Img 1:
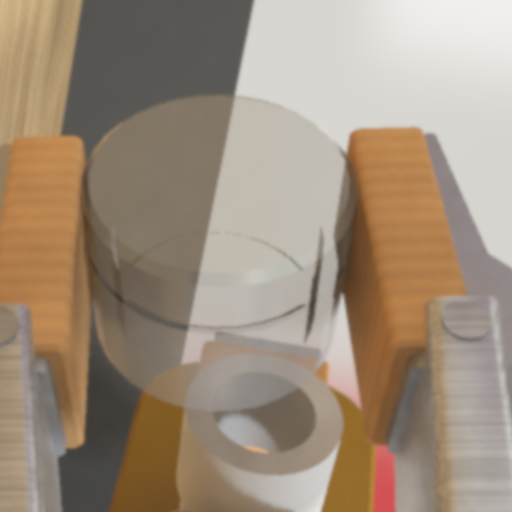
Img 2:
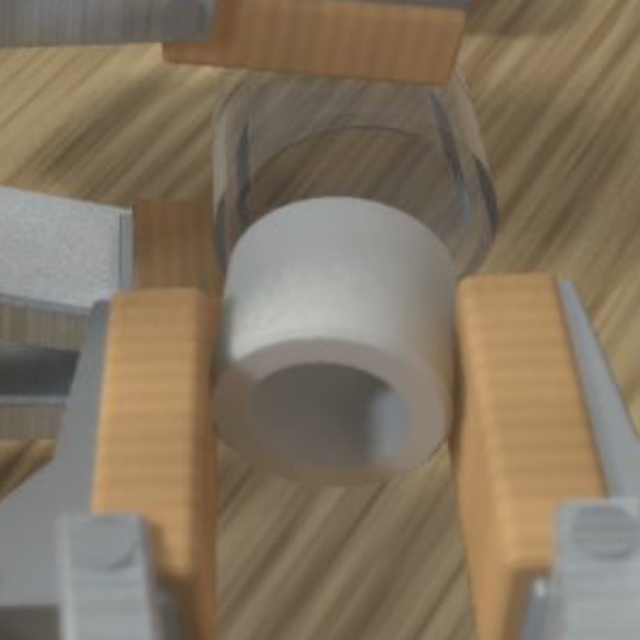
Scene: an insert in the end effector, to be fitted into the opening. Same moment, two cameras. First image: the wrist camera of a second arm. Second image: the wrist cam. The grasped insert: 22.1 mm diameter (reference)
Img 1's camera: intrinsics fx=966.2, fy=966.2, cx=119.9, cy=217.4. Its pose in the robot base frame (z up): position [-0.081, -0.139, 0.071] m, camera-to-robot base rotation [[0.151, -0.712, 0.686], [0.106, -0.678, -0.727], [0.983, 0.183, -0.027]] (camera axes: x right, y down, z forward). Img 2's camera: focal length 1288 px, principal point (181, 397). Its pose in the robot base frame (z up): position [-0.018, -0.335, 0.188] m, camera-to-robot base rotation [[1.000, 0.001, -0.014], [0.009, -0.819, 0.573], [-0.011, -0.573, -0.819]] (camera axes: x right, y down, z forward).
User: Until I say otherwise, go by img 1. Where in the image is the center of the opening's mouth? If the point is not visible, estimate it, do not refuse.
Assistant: (214, 309)
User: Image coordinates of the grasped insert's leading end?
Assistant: (263, 410)
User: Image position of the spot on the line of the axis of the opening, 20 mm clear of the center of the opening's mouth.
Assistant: (212, 396)
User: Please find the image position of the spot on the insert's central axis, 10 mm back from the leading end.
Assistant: (254, 456)
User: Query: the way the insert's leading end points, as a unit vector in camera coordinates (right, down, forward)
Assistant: [0.04, -0.79, -0.61]
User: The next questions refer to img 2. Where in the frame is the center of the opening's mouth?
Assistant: (354, 232)
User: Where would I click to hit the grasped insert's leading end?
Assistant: (341, 284)
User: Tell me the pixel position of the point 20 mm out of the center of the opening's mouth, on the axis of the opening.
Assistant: (371, 357)
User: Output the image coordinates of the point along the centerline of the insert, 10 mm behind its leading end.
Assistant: (332, 359)
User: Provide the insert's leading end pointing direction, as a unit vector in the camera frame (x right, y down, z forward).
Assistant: [0.15, -0.76, 0.63]
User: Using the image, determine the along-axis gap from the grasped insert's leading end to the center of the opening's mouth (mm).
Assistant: 17.4
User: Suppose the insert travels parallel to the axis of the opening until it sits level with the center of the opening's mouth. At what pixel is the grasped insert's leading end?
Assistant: (328, 177)
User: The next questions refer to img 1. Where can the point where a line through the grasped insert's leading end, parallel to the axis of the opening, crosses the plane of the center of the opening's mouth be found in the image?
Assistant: (270, 334)
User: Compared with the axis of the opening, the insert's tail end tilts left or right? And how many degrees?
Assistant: 5° left
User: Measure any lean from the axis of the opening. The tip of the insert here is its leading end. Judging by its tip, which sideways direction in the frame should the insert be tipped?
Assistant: Left
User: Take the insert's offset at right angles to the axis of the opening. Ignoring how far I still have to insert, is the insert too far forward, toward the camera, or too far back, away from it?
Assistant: It's too far forward.
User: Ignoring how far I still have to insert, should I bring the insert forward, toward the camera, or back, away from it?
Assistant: I should bring it back.
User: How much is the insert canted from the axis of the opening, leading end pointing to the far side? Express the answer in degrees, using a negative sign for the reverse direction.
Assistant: 8
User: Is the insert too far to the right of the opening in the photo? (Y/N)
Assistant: Y
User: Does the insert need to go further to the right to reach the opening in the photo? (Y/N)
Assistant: N
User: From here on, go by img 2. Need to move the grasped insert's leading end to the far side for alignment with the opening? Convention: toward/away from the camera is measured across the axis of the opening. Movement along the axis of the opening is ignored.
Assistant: Yes
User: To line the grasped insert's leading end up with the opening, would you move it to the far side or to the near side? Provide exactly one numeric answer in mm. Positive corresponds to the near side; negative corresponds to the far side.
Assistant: -7.9
